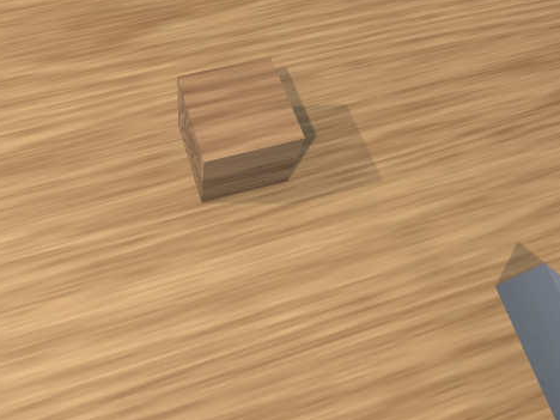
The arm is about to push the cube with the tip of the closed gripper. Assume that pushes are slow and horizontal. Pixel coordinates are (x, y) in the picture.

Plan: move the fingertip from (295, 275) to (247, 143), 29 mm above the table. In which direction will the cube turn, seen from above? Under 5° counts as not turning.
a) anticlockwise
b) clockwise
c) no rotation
c
